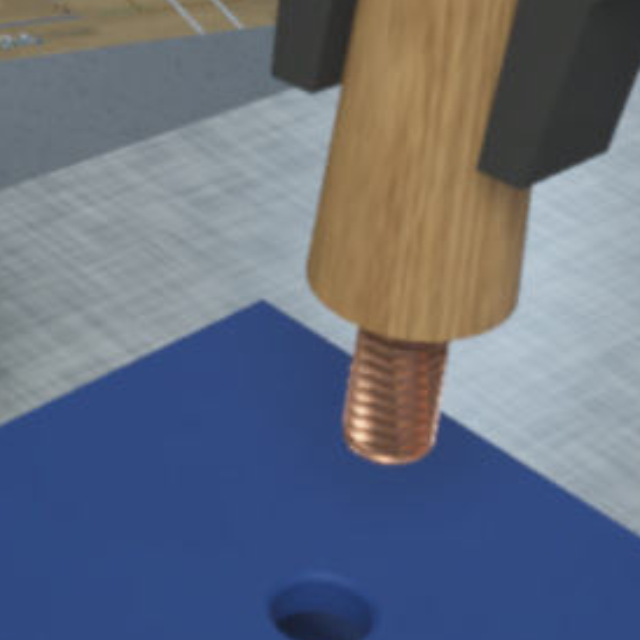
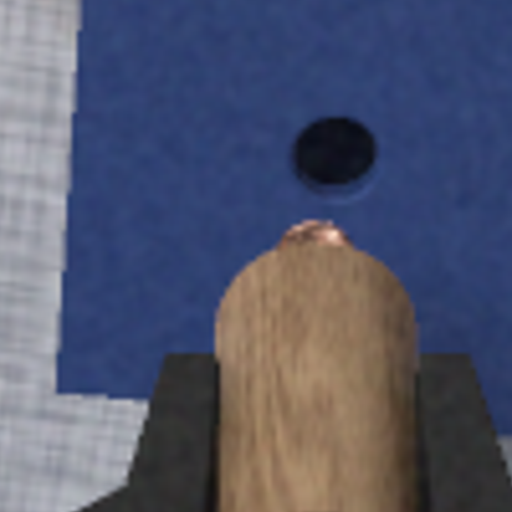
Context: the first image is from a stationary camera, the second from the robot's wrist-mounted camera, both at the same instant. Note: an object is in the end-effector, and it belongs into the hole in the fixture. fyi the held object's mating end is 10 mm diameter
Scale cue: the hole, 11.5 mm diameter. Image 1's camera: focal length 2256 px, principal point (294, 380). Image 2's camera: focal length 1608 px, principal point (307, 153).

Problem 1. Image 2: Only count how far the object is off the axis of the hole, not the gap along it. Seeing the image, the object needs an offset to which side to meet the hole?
The right

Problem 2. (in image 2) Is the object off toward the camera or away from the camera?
away from the camera

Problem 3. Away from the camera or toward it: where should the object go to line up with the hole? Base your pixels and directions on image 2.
Toward it
